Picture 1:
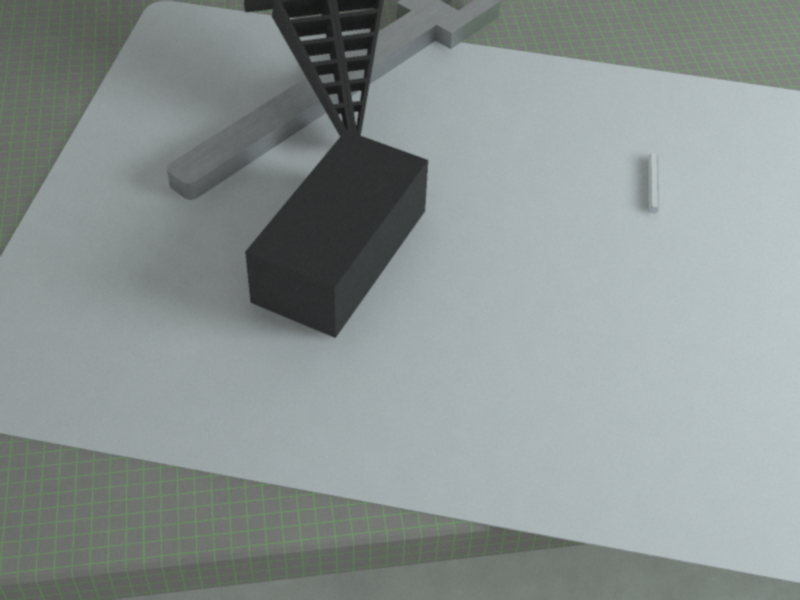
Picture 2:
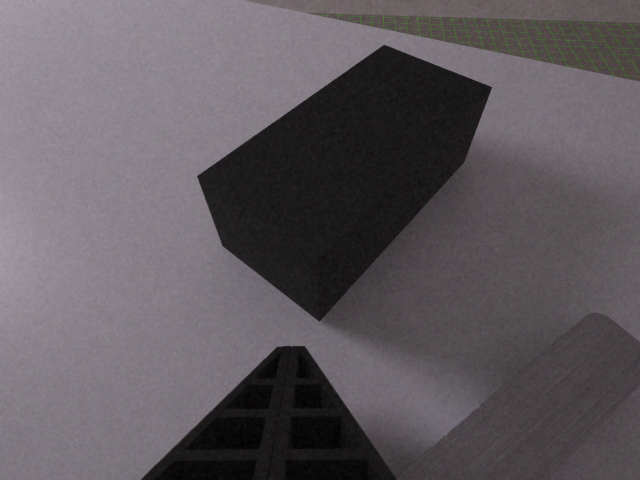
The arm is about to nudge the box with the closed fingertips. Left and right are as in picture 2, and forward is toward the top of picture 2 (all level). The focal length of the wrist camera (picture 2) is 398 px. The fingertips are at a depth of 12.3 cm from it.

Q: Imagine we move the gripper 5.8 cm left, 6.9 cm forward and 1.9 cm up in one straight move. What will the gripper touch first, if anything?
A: Nothing
